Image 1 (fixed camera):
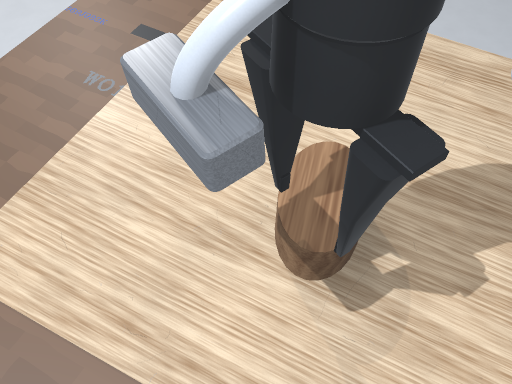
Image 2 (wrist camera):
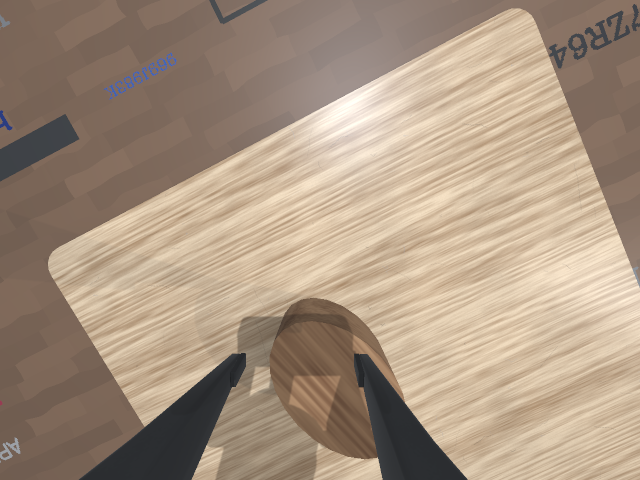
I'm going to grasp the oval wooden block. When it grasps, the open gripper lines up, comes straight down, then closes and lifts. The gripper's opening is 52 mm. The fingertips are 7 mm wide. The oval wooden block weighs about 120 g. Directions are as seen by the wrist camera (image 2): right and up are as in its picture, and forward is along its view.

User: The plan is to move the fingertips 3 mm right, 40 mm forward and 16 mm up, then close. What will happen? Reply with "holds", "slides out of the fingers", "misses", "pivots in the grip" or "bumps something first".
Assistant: slides out of the fingers

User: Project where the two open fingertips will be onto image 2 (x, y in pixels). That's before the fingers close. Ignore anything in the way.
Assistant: [269, 304] and [349, 304]

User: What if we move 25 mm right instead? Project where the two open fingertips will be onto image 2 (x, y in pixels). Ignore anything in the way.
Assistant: [297, 359] and [405, 359]

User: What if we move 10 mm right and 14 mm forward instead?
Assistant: [273, 346] and [369, 346]

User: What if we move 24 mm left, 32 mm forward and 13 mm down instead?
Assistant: [223, 354] and [307, 354]

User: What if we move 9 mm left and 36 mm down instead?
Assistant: [227, 433] and [335, 433]
